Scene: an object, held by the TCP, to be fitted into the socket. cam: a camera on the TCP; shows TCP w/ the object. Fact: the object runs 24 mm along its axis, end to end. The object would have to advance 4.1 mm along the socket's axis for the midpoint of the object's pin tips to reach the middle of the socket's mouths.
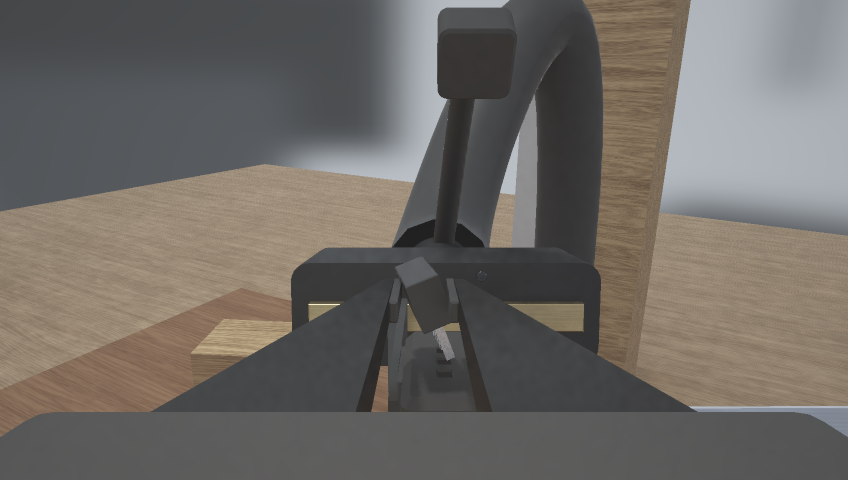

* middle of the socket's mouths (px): x=444, y=361
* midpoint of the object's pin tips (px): x=444, y=346
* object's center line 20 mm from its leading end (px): x=419, y=283
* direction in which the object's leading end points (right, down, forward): [0.35, 0.91, 0.21]
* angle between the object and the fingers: 86°
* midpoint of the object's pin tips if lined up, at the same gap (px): x=444, y=347
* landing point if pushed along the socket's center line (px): x=444, y=360

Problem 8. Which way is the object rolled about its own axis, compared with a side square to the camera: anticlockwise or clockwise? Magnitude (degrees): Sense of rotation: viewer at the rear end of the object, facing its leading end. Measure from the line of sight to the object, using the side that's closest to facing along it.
anticlockwise, 3°

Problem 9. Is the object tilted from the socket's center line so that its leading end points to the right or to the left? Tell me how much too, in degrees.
right, 20°

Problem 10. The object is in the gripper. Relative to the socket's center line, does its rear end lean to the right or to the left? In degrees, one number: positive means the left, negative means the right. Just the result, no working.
20

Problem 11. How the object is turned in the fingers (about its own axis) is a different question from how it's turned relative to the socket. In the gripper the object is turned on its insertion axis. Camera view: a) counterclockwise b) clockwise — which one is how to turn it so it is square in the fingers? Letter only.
b

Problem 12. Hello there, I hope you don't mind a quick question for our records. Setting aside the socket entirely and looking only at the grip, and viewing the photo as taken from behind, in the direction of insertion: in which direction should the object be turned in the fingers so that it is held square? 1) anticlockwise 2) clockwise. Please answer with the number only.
2

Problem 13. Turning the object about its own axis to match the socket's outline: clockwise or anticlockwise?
clockwise

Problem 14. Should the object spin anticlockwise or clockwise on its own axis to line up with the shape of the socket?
clockwise
